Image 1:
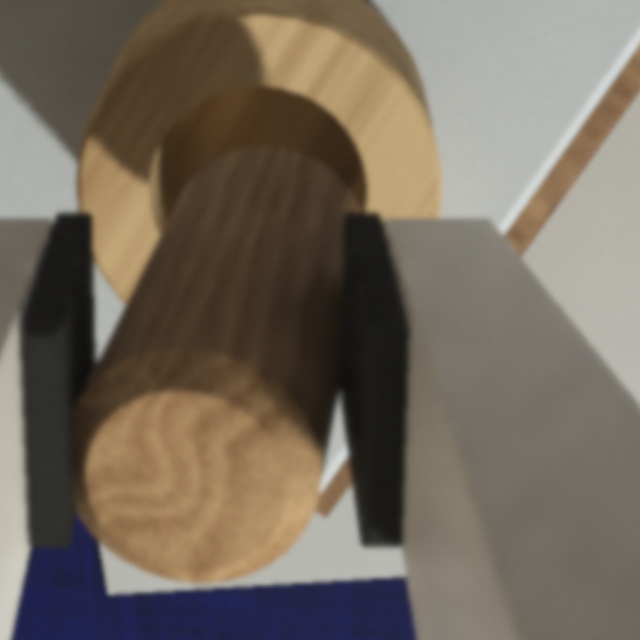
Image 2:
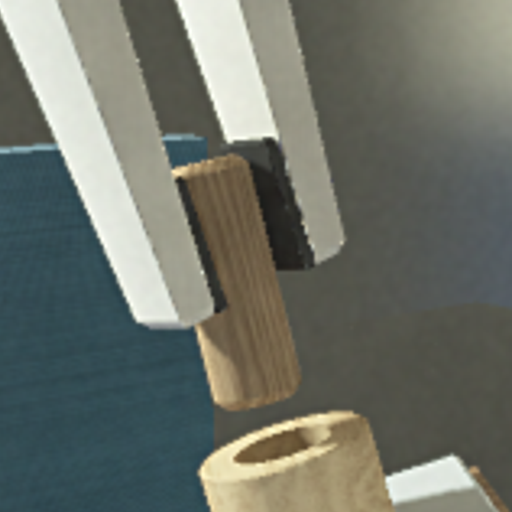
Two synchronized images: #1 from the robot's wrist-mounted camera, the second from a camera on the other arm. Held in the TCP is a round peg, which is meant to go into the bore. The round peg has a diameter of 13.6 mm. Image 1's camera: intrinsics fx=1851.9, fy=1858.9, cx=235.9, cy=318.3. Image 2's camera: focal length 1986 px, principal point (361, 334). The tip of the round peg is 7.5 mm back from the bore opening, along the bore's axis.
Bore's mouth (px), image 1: (258, 193)
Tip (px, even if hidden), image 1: (270, 233)
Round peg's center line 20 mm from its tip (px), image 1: (230, 350)
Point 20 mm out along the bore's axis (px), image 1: (248, 285)
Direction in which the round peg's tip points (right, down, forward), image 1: [0.14, -0.39, 0.91]
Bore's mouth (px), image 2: (283, 444)
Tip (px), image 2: (260, 400)
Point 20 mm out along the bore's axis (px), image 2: (244, 320)
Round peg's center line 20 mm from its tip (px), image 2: (229, 272)
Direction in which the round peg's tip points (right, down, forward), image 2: [0.23, 0.97, 0.12]
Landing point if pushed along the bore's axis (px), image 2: (275, 446)
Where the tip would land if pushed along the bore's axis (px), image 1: (273, 202)
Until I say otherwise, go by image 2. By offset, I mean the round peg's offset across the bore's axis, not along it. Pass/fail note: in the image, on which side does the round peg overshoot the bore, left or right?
Left
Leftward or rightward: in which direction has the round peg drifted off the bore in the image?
Leftward
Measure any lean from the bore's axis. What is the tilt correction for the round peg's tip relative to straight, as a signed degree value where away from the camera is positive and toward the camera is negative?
+5°
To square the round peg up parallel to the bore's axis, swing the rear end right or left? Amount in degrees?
3° left
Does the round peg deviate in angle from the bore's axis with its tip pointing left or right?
Left
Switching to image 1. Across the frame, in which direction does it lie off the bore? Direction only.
right
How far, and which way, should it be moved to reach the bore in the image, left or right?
1.2 mm left
